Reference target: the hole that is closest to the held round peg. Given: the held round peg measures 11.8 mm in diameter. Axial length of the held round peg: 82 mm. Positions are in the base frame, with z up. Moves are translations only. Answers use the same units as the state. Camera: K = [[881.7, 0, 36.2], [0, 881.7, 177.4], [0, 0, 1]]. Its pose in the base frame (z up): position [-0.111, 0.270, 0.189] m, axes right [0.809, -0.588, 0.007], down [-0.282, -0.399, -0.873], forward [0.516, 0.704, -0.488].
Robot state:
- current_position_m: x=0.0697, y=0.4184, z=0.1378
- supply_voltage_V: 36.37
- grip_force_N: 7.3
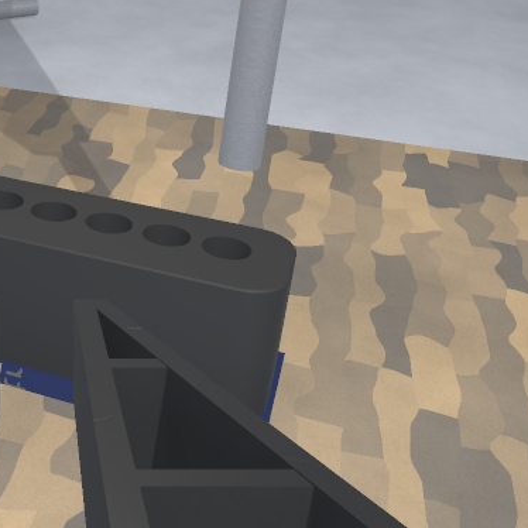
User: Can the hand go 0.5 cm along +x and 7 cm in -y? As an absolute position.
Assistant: x=0.0747, y=0.3484, z=0.1378
